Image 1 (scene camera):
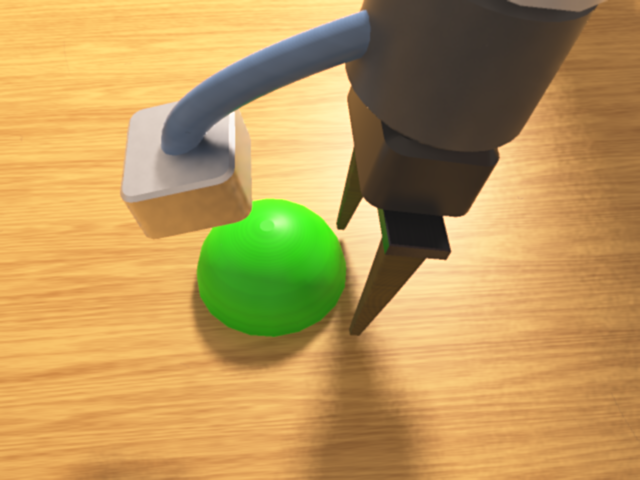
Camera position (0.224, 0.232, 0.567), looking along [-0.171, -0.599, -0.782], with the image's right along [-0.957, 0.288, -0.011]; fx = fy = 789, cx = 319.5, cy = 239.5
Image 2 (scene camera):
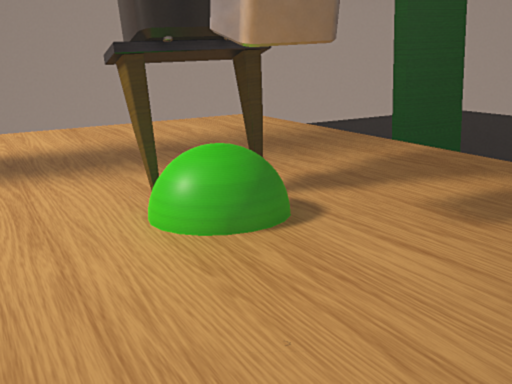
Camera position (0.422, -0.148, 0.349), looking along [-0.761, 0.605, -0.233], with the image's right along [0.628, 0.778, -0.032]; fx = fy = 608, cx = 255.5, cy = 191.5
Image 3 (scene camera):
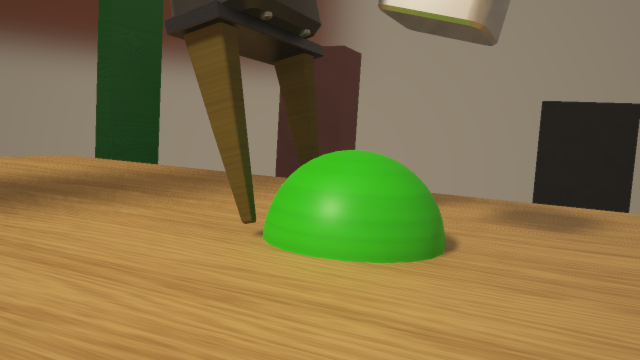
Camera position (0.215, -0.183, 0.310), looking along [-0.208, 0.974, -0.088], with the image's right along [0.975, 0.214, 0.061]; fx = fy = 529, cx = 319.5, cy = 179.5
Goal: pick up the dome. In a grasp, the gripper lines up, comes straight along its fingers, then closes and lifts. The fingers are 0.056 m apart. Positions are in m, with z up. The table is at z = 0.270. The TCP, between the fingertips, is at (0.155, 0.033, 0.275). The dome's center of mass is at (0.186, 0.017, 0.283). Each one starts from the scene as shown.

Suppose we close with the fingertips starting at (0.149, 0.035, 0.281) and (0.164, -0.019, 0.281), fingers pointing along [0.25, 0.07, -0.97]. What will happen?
A finger catches its edge, and pushes it aside.

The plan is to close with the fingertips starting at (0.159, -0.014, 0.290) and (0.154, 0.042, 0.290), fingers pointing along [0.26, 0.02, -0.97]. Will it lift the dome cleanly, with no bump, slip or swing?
No.

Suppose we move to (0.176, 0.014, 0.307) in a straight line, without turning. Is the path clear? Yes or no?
Yes

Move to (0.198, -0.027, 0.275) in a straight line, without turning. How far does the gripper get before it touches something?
About 0.016 m
